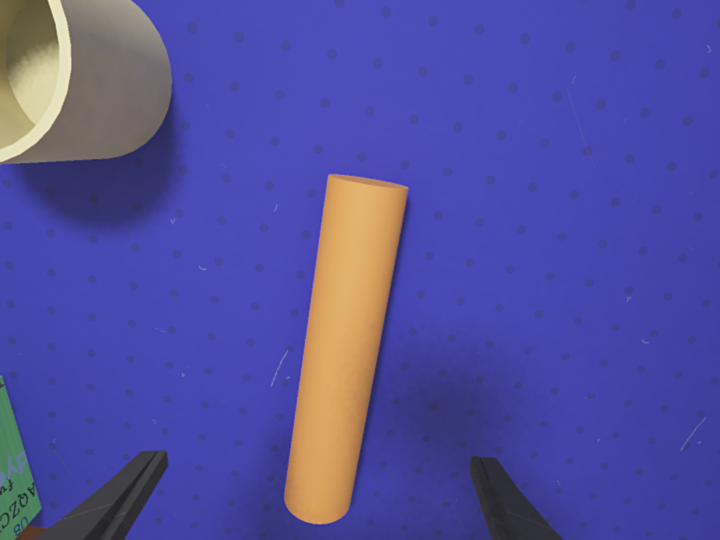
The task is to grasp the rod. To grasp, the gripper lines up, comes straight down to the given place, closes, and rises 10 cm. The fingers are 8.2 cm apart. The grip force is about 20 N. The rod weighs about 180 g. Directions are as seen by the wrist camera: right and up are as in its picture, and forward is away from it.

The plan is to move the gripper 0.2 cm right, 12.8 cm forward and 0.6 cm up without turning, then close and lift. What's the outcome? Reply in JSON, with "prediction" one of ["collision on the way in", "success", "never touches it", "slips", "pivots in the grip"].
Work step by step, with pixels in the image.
Open fingertips: [269, 351] and [417, 353]
Their height above the table: 0.3 cm
Way in: clear.
The fingers overlap it by 3.5 cm from their tips.
Width at the pads: 3.8 cm
Once gripped, the pads press on it about 5° from head-on.
Weight: about 180 g
Center of mass: [340, 354], 0.6 cm horizontally from the middle of where it's gripped
The pads can hold that.
Answer: {"prediction": "success"}
